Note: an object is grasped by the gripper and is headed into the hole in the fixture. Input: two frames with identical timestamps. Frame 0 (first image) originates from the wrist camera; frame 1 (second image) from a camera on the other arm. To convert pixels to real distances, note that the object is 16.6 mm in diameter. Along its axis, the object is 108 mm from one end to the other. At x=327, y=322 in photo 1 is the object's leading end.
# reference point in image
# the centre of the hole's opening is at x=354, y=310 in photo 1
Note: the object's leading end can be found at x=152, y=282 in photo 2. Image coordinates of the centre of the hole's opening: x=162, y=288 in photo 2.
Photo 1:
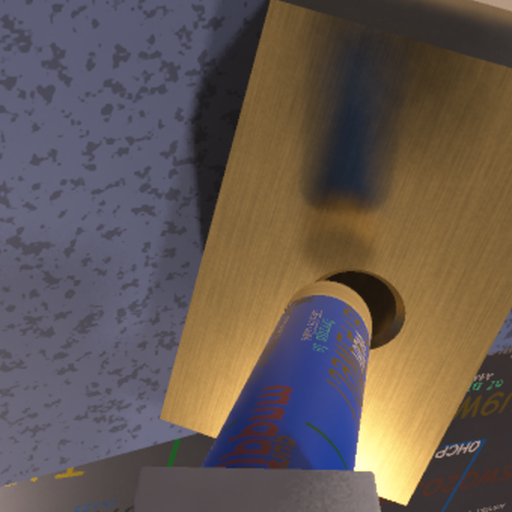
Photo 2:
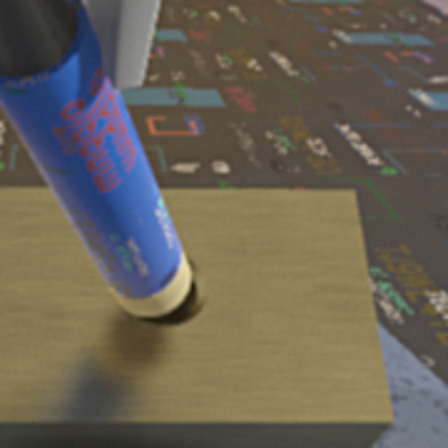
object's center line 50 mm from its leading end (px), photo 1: x=288, y=447

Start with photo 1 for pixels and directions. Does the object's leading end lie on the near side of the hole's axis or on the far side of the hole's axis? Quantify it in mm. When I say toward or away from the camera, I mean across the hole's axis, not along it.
near side, 5 mm
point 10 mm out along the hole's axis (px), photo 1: x=350, y=342
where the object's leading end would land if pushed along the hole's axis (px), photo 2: x=146, y=309
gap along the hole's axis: 11 mm

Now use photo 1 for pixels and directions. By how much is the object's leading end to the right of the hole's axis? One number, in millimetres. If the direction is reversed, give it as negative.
-5

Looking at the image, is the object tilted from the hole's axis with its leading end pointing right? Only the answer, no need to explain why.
yes
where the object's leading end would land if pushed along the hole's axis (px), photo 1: x=333, y=287
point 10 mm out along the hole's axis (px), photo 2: x=168, y=263
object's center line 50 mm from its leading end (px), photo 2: x=89, y=155

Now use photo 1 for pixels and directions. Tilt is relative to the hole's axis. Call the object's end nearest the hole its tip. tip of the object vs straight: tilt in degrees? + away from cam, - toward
+20°

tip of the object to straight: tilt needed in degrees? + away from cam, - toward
-20°

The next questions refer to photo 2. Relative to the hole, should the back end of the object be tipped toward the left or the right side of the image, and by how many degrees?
Toward the right side, 17 degrees

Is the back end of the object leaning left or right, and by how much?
Left, 17°
